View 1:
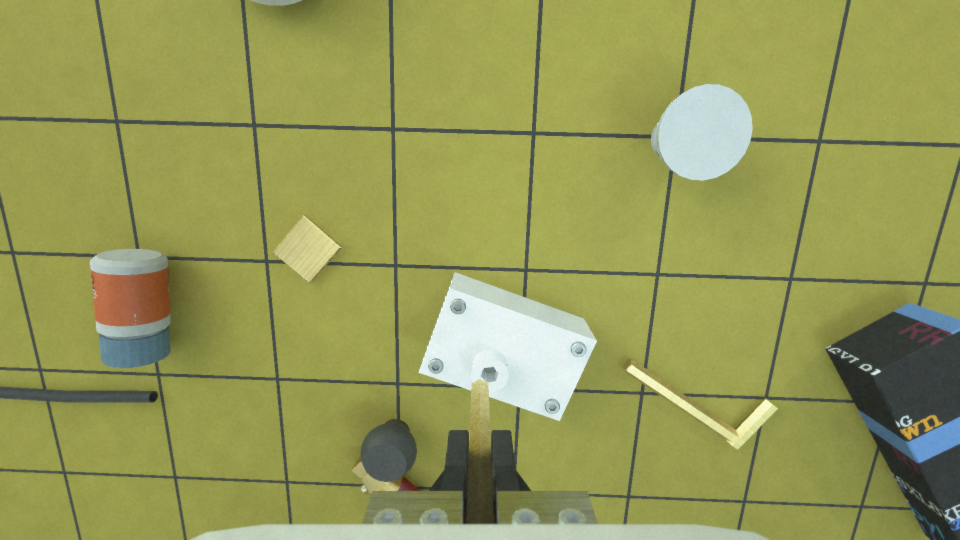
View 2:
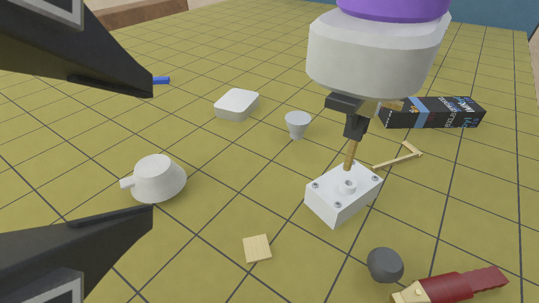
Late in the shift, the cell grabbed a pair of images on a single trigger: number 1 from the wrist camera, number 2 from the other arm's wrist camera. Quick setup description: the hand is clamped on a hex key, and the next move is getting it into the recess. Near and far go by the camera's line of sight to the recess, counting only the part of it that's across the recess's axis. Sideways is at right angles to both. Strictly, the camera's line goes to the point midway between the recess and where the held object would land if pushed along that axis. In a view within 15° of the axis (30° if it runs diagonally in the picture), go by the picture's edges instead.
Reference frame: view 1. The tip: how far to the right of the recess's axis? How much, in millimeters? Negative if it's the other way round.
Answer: -3.4

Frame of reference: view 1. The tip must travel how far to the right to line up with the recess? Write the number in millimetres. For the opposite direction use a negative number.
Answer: 3.4

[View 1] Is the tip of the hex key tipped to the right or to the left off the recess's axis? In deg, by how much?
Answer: Left, 1°

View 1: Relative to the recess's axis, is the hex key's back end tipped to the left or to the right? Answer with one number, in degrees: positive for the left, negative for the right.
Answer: -1

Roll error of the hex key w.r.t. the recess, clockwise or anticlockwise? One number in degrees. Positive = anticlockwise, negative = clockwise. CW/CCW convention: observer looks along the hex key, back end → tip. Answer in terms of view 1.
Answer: 20

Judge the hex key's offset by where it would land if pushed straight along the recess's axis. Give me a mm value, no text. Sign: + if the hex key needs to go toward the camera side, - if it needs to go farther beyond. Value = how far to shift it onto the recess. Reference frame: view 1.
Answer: -4.1
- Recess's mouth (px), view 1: (489, 375)
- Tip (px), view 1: (480, 387)
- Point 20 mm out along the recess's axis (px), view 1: (489, 404)
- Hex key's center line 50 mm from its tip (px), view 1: (480, 498)
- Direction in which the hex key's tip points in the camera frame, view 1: [0.00, -0.24, 0.97]
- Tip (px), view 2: (346, 169)
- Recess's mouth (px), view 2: (348, 182)
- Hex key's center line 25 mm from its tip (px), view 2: (353, 144)
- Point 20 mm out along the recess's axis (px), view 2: (353, 165)
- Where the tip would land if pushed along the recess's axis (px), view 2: (342, 182)
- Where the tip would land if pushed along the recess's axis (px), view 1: (481, 365)

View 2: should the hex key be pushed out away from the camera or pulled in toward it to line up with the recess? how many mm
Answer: pushed out away from the camera, 2.5 mm

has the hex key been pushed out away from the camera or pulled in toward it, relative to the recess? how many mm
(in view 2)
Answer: pulled in toward the camera, 2.5 mm
